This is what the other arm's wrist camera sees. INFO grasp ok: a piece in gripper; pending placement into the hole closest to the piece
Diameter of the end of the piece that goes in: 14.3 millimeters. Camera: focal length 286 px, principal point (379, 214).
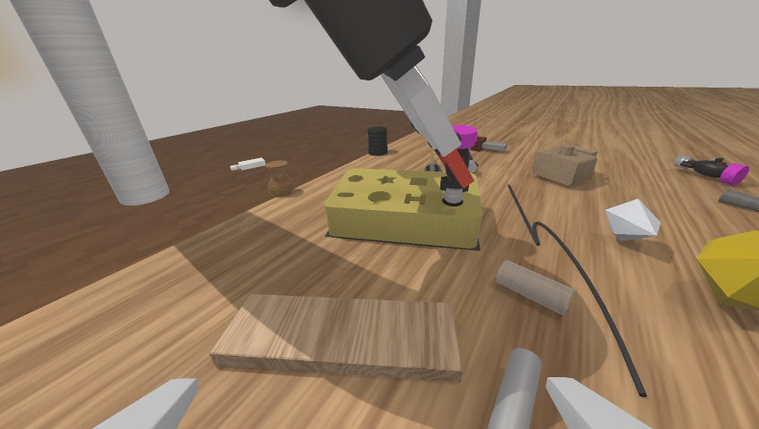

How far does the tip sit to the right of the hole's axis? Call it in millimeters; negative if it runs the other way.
0.2

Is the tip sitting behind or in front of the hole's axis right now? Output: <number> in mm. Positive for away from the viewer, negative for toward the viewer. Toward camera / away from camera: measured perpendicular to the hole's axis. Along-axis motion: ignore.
0.1

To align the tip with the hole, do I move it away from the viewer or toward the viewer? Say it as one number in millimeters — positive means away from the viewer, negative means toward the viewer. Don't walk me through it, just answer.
-0.1
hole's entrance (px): (452, 201)
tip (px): (453, 198)
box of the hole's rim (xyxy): [443, 196, 462, 206]
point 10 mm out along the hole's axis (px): (453, 190)
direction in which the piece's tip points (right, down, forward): [0.05, 0.83, 0.55]
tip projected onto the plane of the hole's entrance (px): (452, 201)
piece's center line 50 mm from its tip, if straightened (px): (459, 139)
